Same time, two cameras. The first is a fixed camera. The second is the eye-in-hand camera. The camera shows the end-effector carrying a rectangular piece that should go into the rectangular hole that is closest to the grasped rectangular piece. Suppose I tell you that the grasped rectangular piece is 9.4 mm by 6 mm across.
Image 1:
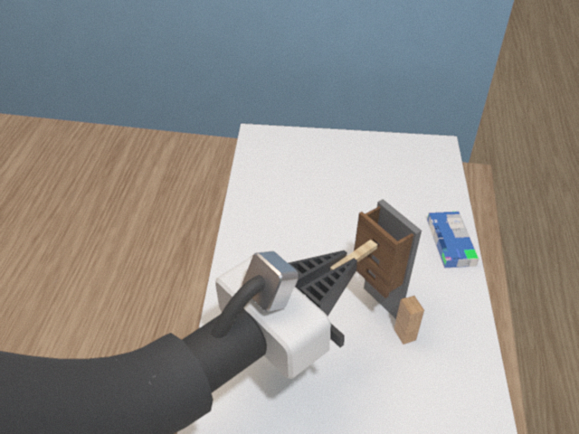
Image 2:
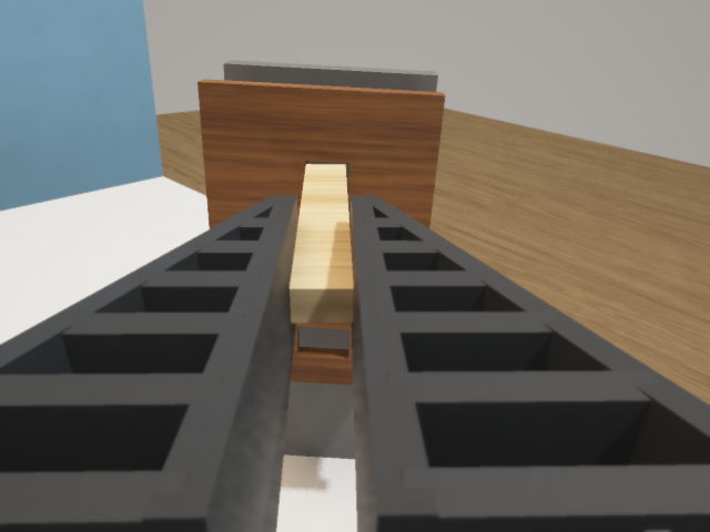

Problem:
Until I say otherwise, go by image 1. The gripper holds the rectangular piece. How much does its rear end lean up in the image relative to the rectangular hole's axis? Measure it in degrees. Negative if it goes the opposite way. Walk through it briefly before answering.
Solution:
Tip at [373, 244]
20 mm back along its center line: [360, 253]
If it were straight, that would be at [359, 252]
The difference has a component of 1.6 px down in the image
At about 0.98 px/mm, that's 1.6 / 0.98 = 1.6 mm
Its rear end leans asin(1.6 / 20) = 5° that way, so its tip points up in the image
Answer: -5

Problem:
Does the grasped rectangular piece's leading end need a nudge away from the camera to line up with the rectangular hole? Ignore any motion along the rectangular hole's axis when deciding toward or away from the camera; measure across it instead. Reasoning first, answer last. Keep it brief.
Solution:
Image 1: tip at [373, 244], rectangular hole at [375, 243]
Image 2: tip at [326, 176], rectangular hole at [327, 176]
Let g be the gap along the axis, d the offset away from image 1's camera, and s the offset downward in image 1
s ≈ -0.6 mm
In image 1 it looks 2.4 mm out along the axis: 0.85 g + 0.53 d = 2.4
In image 2 it looks 0.1 mm out along the axis: 0.31 g + 0.9 d + 0.31 s = 0.1
Solving: g = 3.3 mm, d = -0.8 mm
Answer: Yes

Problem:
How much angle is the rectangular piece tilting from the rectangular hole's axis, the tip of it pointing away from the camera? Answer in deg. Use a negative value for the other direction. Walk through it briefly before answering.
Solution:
If it were straight, the rectangular piece would be seen about 58° from end-on
It's seen about 57° from end-on
Its rear end leans 58 - 57 = 1° towards the camera, so its tip points away from the camera
Answer: 1

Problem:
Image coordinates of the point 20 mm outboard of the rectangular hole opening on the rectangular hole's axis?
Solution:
[361, 251]

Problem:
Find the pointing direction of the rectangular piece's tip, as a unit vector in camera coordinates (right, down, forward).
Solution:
[0.75, -0.46, 0.47]

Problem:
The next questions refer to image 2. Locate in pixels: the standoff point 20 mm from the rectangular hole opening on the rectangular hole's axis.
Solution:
[319, 204]

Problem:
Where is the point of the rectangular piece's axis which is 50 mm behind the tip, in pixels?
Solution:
[322, 280]

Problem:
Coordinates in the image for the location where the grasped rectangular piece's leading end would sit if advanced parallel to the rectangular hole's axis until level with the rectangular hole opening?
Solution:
[327, 172]

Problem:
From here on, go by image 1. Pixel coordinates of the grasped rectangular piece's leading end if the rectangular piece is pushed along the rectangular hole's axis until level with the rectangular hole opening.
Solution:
[376, 242]
